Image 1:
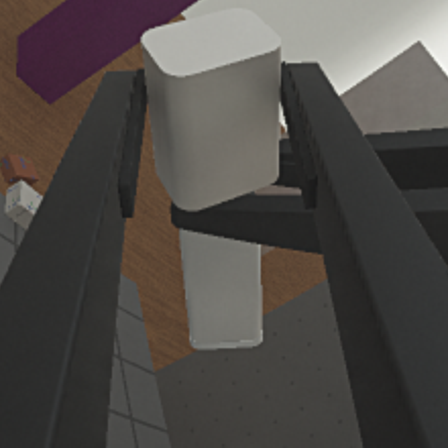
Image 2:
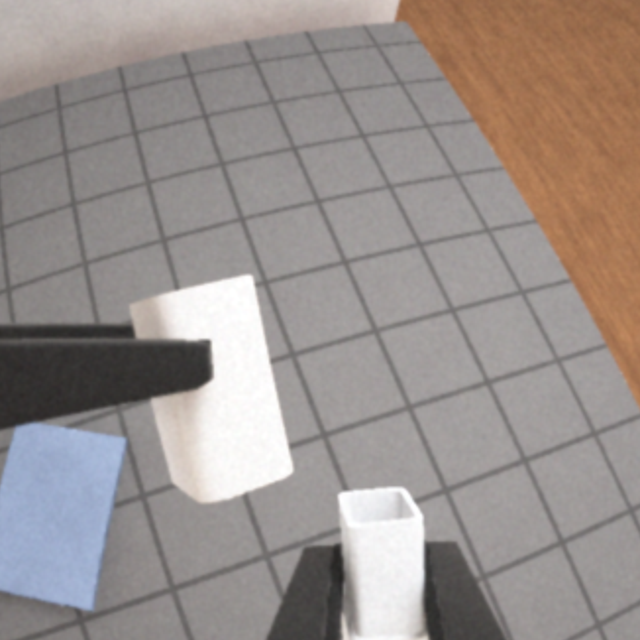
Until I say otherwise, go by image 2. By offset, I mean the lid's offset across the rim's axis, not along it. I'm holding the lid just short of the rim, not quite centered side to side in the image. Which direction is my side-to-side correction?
Rightward.
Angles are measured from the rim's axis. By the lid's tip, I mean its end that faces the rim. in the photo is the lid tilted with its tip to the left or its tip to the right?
right
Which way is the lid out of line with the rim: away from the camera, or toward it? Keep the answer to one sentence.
It is out of line toward the camera.
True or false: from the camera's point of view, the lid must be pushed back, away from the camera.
True
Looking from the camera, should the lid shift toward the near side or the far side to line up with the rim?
Far side
